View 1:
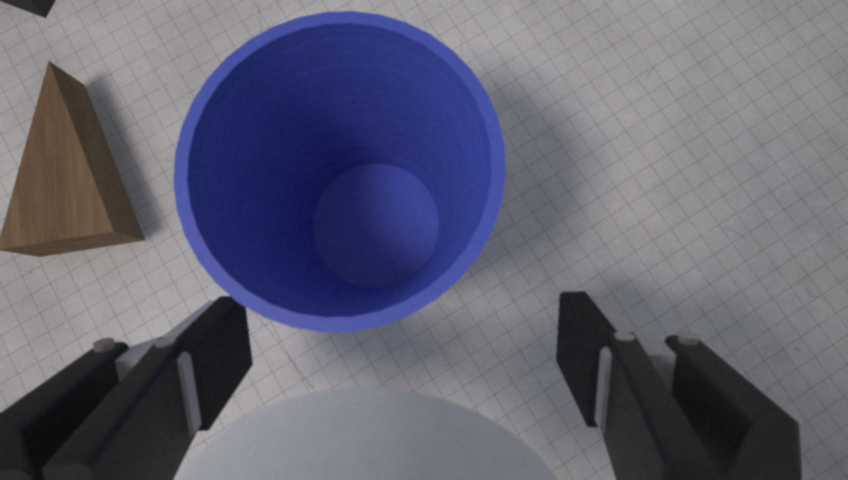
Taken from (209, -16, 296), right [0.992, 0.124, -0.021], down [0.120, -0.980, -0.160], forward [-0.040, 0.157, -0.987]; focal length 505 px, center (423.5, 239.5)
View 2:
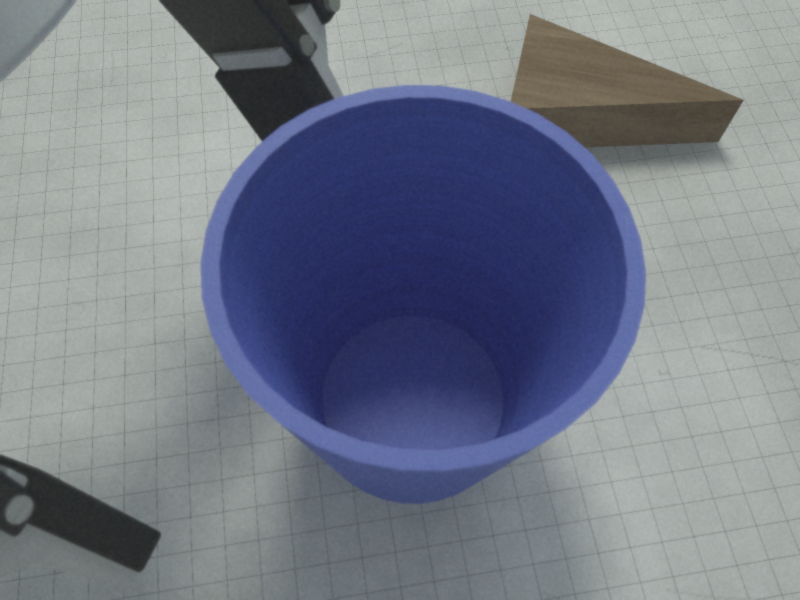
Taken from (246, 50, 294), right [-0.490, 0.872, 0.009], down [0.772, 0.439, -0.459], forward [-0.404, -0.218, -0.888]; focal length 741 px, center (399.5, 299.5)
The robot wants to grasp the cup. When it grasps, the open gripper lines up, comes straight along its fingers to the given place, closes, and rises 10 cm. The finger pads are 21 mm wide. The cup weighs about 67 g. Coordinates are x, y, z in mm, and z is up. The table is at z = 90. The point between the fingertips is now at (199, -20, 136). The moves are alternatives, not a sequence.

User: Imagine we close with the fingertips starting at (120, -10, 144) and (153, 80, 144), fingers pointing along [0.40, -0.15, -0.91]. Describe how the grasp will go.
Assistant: A finger catches its edge, and pushes it aside.

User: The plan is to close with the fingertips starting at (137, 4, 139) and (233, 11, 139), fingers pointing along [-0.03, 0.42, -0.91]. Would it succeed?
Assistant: Yes

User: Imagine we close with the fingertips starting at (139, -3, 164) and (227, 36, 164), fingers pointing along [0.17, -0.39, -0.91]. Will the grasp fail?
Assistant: No

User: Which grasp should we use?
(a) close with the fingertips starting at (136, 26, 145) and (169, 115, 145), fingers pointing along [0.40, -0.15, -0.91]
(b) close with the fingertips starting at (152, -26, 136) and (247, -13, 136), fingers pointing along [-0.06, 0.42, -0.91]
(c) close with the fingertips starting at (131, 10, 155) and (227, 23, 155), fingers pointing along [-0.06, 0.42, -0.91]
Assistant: (c)

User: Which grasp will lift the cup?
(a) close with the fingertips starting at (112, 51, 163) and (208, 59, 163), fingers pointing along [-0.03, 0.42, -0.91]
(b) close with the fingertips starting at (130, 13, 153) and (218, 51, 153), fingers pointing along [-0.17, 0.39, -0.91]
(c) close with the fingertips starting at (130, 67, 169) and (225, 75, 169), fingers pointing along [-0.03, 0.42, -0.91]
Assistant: (b)

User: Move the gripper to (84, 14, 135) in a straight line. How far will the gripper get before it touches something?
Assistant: About 34 mm
